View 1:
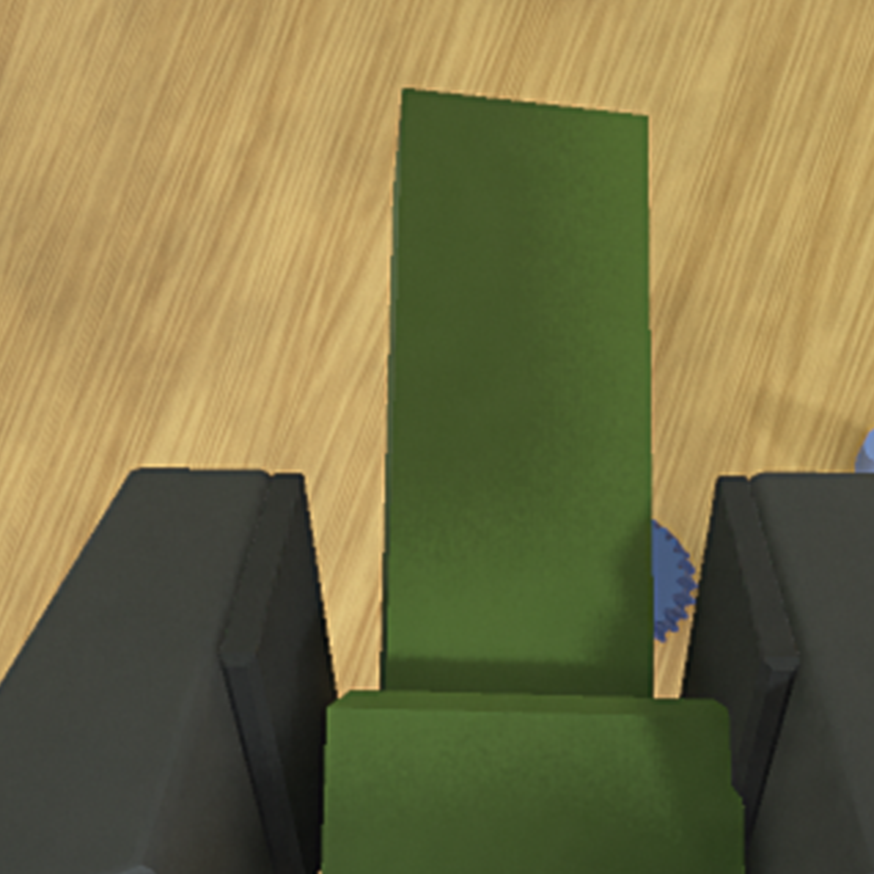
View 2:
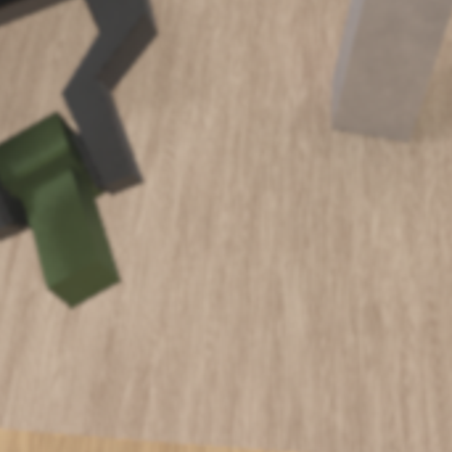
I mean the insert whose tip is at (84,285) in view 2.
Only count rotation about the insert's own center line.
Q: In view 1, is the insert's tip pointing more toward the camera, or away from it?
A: Away

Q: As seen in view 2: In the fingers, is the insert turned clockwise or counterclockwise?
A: Counterclockwise

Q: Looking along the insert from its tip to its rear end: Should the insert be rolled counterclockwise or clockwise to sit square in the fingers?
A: Clockwise

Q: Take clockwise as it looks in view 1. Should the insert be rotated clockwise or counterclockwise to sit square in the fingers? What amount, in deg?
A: Counterclockwise, 9.2°

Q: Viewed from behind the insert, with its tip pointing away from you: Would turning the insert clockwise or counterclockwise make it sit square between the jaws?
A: Counterclockwise
